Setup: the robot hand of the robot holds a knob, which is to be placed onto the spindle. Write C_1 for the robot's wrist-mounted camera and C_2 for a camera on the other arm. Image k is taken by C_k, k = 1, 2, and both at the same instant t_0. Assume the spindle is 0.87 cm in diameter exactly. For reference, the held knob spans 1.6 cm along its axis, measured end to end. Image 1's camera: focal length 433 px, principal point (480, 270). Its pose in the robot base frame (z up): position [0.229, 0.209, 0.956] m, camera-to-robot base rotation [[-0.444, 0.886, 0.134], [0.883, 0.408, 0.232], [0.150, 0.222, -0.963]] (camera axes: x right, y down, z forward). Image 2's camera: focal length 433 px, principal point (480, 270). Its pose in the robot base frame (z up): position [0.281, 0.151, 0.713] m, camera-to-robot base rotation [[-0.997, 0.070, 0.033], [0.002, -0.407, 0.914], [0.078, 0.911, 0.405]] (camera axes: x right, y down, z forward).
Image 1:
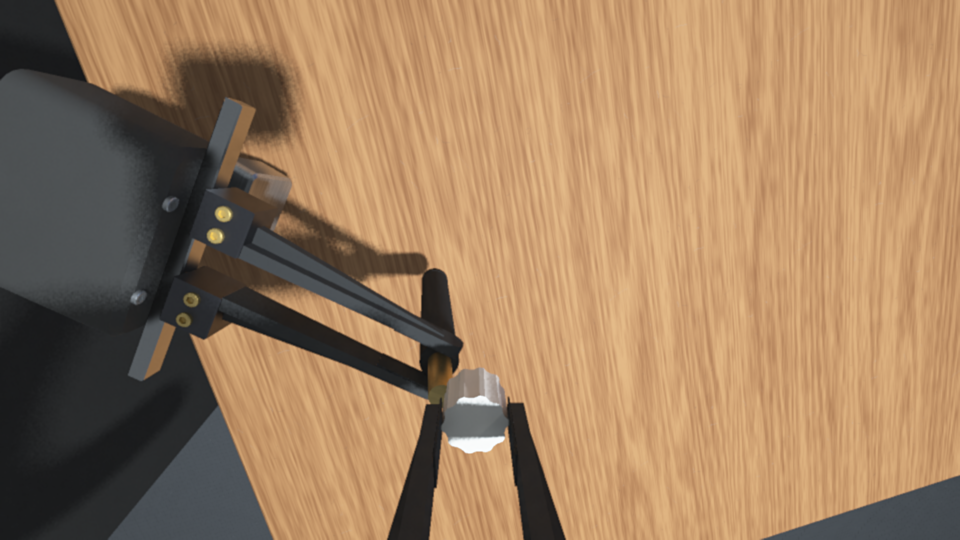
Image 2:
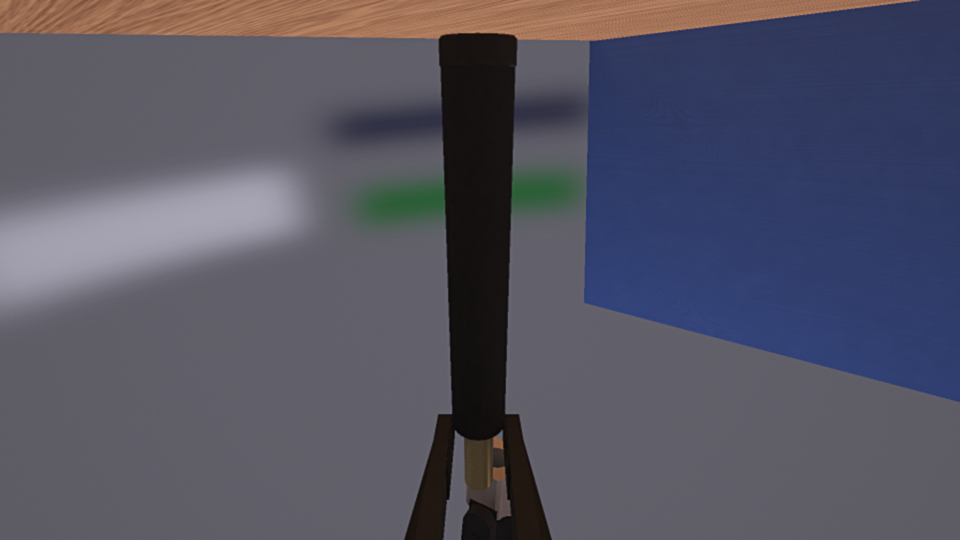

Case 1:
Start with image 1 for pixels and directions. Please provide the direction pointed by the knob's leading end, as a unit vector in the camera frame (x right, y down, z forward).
[-0.02, -0.29, 0.96]
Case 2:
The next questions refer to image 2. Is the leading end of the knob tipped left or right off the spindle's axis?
right
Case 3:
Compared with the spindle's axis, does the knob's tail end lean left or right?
left
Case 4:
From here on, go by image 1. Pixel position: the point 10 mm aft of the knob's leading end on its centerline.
(474, 412)
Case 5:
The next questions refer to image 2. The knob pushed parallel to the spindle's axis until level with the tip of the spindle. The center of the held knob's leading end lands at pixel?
(496, 454)
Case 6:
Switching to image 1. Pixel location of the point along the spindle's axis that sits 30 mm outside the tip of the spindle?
(445, 461)
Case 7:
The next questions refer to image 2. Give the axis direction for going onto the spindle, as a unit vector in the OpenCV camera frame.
[0.00, -0.91, -0.41]
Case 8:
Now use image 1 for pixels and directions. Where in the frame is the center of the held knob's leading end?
(474, 393)
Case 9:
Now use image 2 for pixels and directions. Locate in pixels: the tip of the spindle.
(478, 478)
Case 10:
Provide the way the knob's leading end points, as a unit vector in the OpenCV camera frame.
[0.05, -0.94, -0.33]
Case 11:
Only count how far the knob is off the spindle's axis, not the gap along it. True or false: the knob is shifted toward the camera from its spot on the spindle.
False
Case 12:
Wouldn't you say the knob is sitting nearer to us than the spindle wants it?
No
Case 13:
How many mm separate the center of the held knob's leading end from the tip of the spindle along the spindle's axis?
1 mm
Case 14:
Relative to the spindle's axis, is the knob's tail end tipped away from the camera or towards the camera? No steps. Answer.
towards
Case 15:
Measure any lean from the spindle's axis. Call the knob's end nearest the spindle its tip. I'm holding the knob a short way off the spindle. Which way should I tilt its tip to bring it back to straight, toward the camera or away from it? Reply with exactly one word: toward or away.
toward
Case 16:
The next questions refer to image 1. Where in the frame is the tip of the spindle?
(441, 396)
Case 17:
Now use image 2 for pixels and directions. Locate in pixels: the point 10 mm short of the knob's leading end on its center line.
(494, 481)
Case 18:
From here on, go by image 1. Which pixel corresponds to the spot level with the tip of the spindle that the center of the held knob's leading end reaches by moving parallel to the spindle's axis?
(474, 391)
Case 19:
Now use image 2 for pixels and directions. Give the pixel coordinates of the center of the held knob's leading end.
(496, 457)
